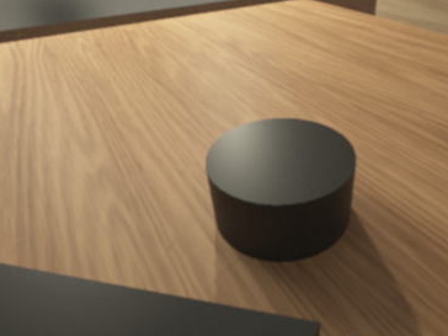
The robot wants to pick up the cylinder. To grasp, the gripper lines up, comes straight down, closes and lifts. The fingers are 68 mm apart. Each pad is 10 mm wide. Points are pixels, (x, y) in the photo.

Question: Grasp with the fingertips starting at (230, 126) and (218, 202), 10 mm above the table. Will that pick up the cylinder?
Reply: No.
